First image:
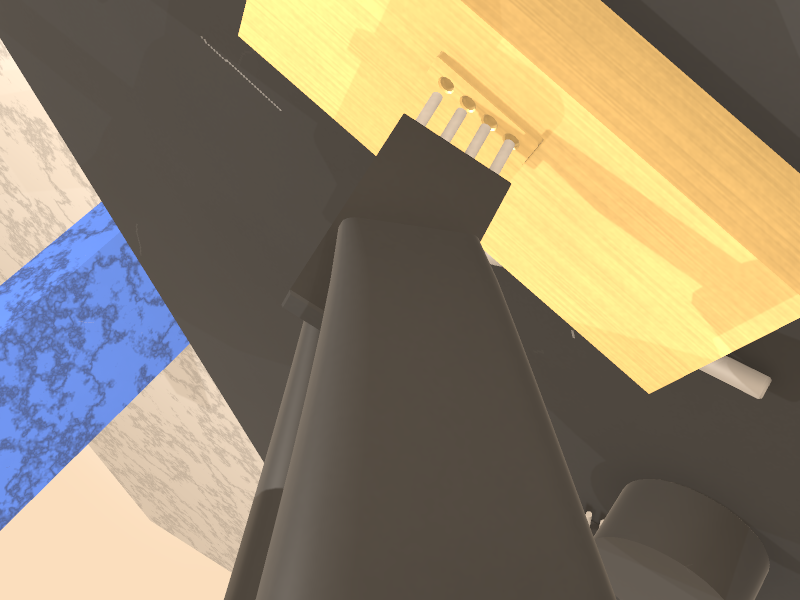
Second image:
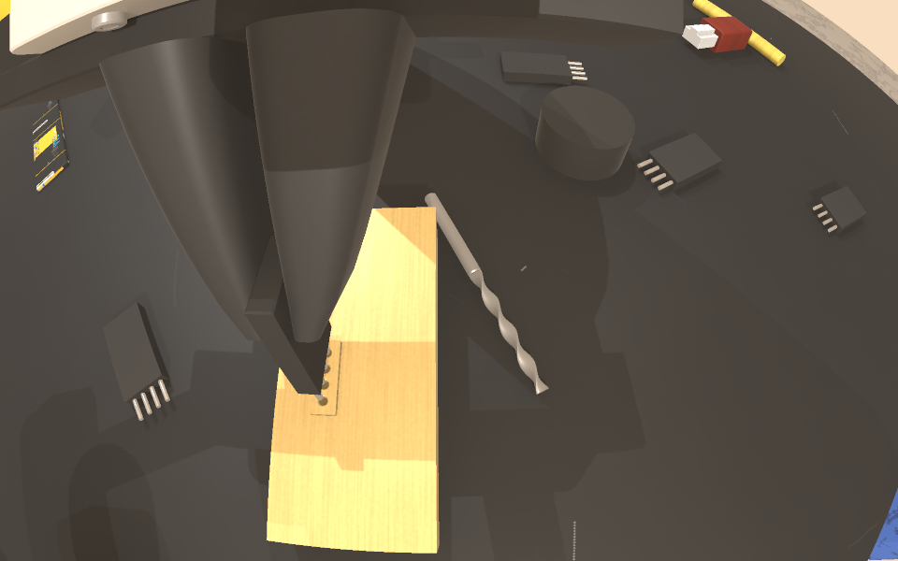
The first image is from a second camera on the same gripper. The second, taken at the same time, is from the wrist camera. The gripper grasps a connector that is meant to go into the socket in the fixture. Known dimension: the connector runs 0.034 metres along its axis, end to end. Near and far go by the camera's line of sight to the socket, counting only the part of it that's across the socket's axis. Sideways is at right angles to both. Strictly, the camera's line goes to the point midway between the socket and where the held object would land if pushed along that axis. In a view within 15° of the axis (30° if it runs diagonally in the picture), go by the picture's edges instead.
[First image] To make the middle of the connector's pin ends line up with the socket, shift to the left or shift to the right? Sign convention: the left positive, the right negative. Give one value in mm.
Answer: 0.1
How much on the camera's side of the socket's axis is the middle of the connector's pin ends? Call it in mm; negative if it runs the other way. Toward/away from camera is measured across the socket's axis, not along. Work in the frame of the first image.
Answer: 0.0
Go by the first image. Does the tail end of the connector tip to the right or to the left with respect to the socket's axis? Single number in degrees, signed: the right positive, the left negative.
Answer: 10
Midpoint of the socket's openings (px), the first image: (478, 113)
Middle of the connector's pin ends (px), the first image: (473, 119)
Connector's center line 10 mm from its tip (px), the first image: (439, 178)
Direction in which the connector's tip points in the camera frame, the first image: [0.44, -0.77, 0.45]
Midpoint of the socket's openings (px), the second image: (324, 376)
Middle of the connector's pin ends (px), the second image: (323, 374)
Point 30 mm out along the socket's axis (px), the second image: (272, 321)
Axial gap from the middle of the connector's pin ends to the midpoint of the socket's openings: 1.2 mm
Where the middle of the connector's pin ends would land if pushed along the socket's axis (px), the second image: (324, 375)
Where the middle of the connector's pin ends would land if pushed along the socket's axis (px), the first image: (479, 114)
